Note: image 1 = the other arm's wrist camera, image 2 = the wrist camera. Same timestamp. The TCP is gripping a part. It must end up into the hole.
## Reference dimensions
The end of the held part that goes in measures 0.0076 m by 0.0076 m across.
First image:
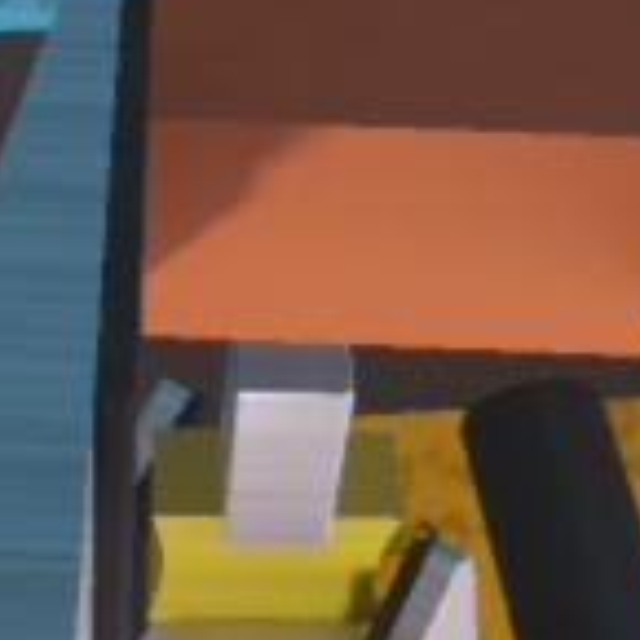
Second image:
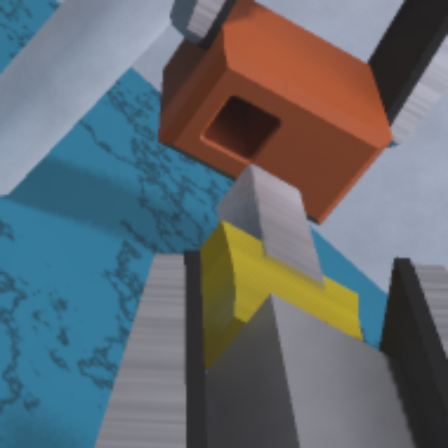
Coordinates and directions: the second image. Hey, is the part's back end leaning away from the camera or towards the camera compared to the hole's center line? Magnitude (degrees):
5° towards

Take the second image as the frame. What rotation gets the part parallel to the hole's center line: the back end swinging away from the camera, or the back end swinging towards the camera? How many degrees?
5° away
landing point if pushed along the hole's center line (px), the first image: [310, 219]
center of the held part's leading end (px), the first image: [292, 341]
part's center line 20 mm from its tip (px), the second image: [276, 292]
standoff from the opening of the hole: 16.4 mm
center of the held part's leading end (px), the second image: [257, 198]

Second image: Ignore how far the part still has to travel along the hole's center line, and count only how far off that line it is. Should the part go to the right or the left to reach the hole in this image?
The left

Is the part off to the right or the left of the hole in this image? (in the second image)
The right
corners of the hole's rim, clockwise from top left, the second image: [231, 95], [280, 121], [249, 162], [201, 137]
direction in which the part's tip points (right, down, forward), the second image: [0.03, -0.40, 0.92]
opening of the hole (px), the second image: [240, 129]
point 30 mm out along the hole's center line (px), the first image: [260, 415]

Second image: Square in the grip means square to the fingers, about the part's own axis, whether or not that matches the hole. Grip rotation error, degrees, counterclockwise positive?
-30°

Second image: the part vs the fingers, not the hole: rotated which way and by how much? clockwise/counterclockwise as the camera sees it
clockwise, 30°
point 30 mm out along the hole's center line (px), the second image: [249, 266]
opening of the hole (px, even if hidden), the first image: [287, 206]
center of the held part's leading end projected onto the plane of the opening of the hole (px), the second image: [251, 130]
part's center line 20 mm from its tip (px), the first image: [272, 489]

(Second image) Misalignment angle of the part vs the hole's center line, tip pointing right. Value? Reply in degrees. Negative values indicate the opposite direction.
-3

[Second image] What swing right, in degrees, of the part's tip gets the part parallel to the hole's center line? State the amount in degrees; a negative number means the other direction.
+3

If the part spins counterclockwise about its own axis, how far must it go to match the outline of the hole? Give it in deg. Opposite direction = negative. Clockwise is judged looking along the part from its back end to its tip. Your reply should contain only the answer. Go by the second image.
+2
